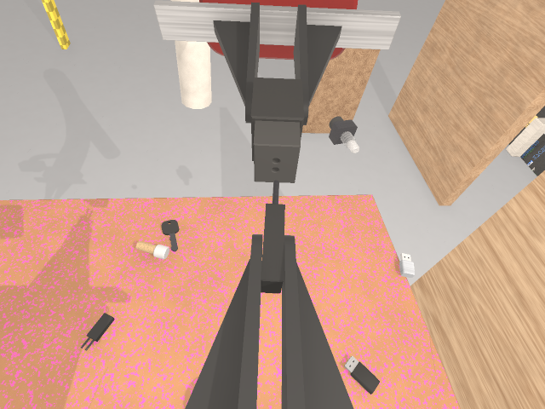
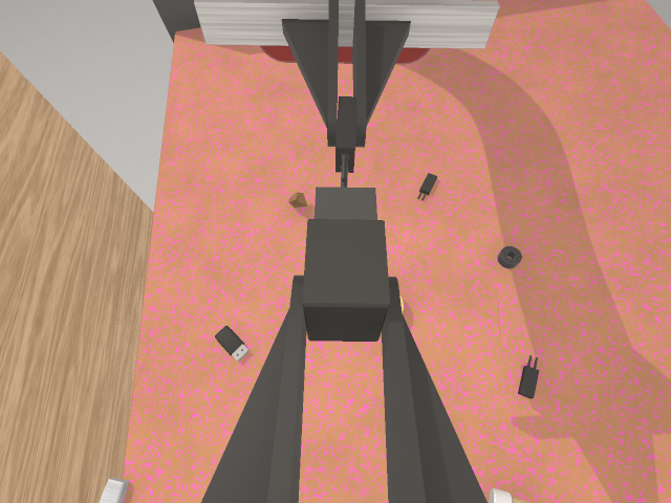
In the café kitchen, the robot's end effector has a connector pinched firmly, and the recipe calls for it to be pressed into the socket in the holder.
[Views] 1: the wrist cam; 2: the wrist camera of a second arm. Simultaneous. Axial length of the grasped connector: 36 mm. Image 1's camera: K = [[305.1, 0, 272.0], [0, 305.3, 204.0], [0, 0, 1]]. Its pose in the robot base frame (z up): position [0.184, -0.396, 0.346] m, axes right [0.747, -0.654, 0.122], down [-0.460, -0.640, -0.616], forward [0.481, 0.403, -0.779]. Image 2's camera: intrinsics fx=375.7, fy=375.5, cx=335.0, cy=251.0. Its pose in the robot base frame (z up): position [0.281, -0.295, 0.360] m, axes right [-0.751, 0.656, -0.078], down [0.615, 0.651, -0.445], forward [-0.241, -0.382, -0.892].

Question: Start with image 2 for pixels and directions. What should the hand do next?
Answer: It's lined up and straight, so push it straight in.
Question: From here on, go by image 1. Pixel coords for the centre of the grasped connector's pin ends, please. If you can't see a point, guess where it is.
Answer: [276, 186]
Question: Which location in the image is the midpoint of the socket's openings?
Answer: [275, 165]
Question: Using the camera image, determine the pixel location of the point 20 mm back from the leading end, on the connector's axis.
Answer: [273, 237]
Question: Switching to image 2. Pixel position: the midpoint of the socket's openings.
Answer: [344, 210]
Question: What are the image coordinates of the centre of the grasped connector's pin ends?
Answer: [344, 186]
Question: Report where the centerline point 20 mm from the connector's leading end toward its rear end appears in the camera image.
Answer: [345, 140]
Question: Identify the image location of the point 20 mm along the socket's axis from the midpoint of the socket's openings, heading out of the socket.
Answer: [344, 161]
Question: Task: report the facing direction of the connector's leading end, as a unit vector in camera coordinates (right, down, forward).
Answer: [-0.04, 0.85, -0.53]
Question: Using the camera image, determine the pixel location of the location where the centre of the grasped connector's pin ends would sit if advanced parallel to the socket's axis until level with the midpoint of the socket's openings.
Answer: [343, 210]
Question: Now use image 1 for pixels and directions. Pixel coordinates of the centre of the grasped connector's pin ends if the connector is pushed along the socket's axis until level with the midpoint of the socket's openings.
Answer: [276, 165]
